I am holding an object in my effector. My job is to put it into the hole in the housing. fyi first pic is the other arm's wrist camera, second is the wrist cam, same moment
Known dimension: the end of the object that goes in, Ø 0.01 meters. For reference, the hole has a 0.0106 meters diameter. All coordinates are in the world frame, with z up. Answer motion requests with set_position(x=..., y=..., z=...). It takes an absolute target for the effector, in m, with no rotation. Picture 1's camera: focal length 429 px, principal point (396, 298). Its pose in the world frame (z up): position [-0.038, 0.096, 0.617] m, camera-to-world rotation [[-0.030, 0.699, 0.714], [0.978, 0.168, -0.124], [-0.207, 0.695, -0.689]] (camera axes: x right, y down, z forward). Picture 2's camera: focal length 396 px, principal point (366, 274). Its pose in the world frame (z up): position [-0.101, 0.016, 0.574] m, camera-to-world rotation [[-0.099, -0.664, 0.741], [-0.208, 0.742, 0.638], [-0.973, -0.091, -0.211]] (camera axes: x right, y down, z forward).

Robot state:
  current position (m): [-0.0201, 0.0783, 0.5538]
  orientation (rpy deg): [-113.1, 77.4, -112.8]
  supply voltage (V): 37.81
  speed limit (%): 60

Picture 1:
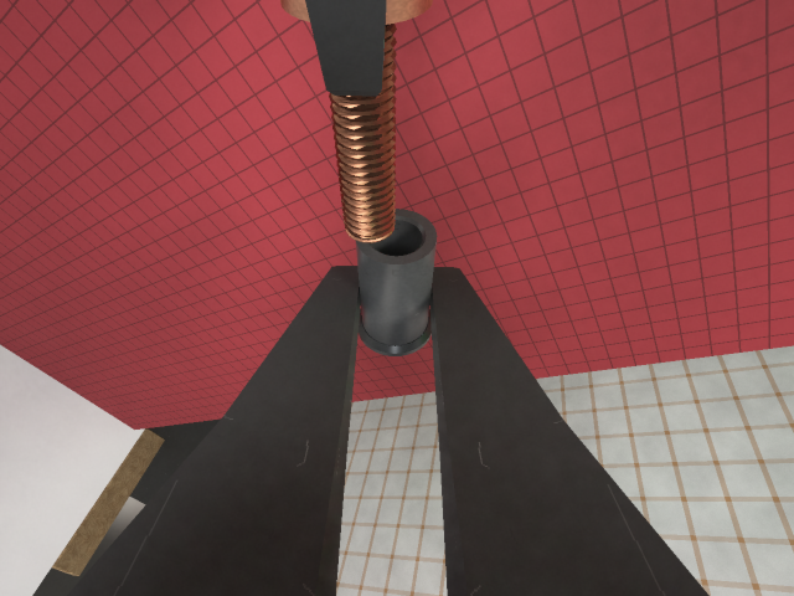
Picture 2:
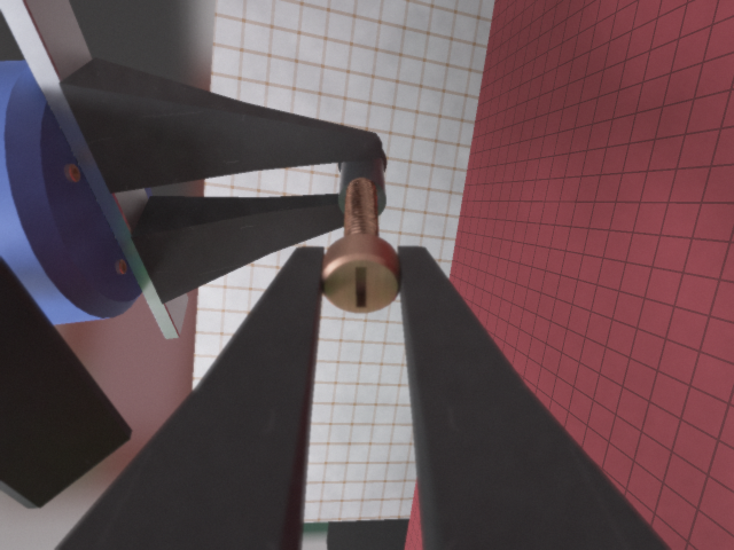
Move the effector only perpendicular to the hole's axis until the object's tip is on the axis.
set_position(x=-0.0202, y=0.0832, z=0.5525)
